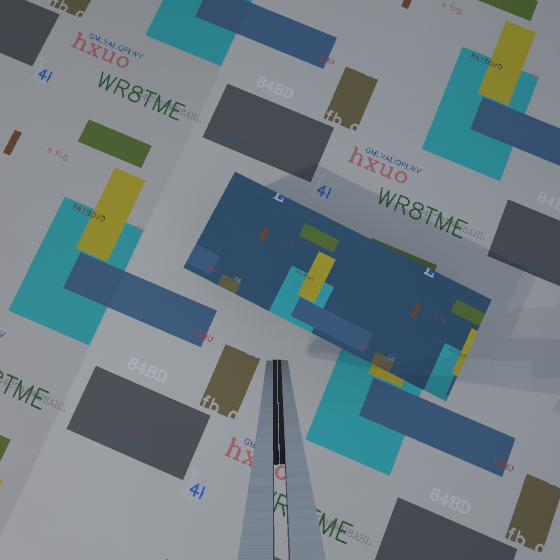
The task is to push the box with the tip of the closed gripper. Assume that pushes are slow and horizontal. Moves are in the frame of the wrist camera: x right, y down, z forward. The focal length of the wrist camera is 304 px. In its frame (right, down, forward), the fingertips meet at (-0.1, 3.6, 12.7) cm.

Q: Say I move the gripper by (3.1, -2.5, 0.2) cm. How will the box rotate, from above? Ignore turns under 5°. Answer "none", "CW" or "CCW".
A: CCW

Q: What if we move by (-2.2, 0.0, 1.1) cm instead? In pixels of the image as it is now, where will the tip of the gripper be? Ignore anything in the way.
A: (228, 359)
